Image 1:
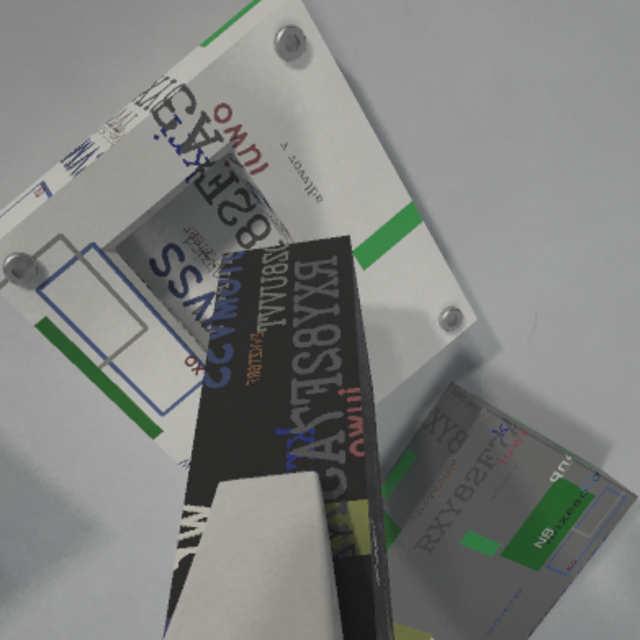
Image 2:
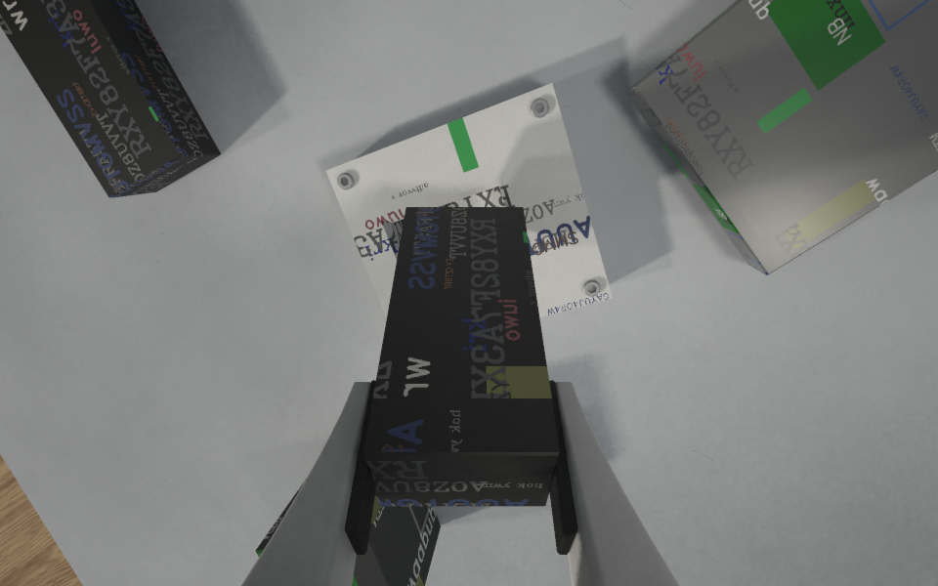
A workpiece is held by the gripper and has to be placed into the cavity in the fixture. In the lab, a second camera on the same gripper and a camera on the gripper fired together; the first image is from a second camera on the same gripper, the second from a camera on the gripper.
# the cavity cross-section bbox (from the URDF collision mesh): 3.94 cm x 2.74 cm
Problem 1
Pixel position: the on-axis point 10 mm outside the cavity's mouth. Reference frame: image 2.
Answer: (450, 251)

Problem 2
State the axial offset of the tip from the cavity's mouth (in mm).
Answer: 14.8

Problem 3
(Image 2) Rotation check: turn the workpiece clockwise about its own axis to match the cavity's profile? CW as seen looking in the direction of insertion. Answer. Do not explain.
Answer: No

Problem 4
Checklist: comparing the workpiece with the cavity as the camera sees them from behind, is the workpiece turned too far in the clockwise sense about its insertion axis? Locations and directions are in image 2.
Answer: Yes

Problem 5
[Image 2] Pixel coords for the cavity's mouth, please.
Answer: (455, 244)

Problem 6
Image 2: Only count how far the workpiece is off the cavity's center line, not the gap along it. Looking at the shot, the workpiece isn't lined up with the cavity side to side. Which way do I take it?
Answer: Left

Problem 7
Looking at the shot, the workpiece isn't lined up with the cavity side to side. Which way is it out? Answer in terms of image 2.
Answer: Right

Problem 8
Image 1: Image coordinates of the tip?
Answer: (303, 324)

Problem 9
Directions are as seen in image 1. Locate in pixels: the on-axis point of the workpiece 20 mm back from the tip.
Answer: (302, 397)

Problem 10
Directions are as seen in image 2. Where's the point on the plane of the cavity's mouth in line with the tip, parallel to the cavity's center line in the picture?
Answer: (471, 228)

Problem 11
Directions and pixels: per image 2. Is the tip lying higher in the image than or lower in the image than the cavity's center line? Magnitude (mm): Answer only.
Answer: 5.8 mm higher

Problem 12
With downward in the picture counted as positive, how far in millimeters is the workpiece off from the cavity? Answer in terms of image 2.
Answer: -5.8 mm

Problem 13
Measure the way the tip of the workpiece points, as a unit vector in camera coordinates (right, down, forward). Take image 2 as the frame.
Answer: [0.00, -0.69, 0.73]

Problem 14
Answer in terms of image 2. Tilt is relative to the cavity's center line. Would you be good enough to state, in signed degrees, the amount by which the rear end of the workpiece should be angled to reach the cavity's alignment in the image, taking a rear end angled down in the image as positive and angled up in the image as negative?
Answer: -26°

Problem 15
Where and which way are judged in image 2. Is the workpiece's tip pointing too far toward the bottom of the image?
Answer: No

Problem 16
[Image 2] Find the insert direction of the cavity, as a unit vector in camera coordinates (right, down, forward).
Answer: [0.15, -0.30, 0.94]

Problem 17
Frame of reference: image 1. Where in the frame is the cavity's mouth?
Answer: (238, 282)

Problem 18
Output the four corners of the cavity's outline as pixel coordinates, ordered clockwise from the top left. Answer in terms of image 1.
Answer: (115, 251), (235, 151), (344, 309), (242, 395)

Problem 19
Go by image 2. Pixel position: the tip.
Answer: (464, 236)

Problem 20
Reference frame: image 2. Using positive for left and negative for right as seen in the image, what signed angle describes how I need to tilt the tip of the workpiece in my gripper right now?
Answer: -8°

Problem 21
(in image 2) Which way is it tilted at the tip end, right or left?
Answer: left

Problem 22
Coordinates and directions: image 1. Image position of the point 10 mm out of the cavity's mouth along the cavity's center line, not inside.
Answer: (256, 300)

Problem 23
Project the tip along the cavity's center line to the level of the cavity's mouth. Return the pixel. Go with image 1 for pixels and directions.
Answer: (273, 297)

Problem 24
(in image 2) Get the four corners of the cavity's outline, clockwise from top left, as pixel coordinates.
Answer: (388, 224), (498, 186), (523, 265), (417, 297)
